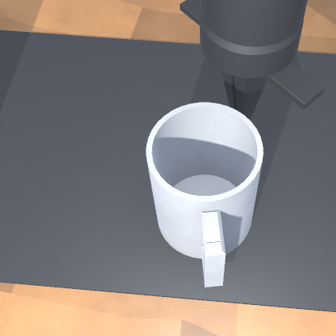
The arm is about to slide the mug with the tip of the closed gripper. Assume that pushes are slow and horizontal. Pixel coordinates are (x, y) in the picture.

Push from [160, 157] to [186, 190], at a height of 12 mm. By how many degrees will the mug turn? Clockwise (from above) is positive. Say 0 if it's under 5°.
0
